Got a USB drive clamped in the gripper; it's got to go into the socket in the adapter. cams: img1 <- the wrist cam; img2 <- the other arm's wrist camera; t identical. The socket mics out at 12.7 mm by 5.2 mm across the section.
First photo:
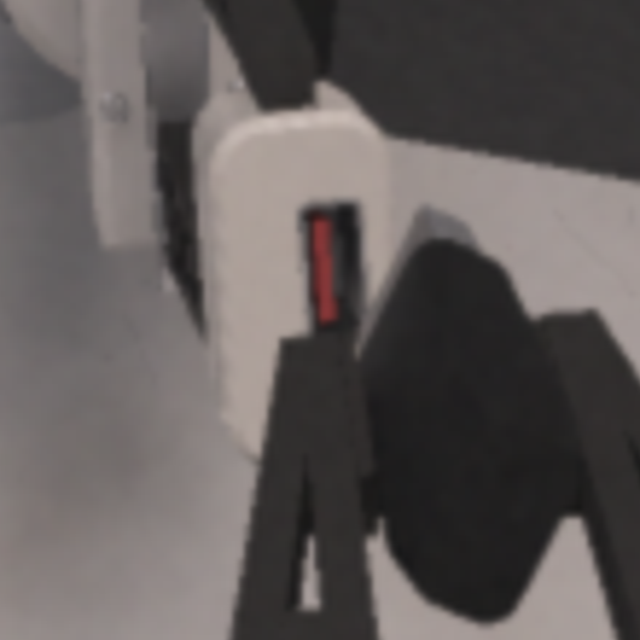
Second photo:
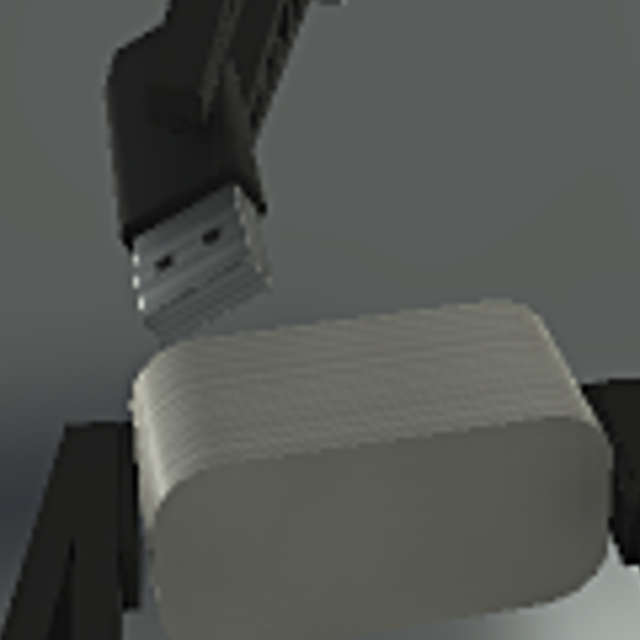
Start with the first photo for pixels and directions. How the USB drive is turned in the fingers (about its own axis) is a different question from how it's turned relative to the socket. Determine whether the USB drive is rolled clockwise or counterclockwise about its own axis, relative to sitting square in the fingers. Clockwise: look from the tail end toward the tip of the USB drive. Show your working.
Across its tip, its midline runs from (388, 266) to (438, 289)
Square in the fingers, that would run from (386, 280) to (440, 275)
So it's rolled about 30° clockwise
=> Clockwise
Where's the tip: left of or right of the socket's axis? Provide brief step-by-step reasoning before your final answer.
Tip at (413, 278), socket at (334, 272)
Gap along the axis ≈ 24.0 mm
Pushed straight in, it lands at (357, 205)
Its miss has a component of 22.4 px right
Scale that way ≈ 10.51 px/mm
Offset = 22.4 / 10.51 = 2.1 mm
=> Right
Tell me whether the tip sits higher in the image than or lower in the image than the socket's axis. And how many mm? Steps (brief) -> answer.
Tip at (413, 278), socket at (334, 272)
Gap along the axis ≈ 24.0 mm
Pushed straight in, it lands at (357, 205)
Its miss has a component of 65.9 px up in the image
Scale that way ≈ 10.53 px/mm
Offset = 65.9 / 10.53 = 6.3 mm
=> Higher, 6.3 mm
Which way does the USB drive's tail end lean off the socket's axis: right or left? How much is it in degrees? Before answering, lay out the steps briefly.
Tip at (413, 278)
30 mm back along its center line: (463, 426)
If it were straight, that would be at (513, 407)
The difference has a component of 49.6 px left
At about 14.71 px/mm, that's 49.6 / 14.71 = 3.4 mm
Its tail end leans asin(3.4 / 30) = 7° that way, so its tip points right
=> Left, 7°
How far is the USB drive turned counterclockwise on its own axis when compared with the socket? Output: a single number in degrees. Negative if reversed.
-30
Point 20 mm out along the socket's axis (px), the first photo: (378, 339)
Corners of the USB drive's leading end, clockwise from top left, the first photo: (421, 201), (470, 224), (405, 354), (356, 332)
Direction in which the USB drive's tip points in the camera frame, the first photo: [-0.08, -0.09, 0.99]
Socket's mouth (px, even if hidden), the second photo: (322, 431)
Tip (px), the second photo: (207, 303)
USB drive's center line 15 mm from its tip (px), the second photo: (190, 206)
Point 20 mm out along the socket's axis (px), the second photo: (279, 295)
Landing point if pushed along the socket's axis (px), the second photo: (248, 467)
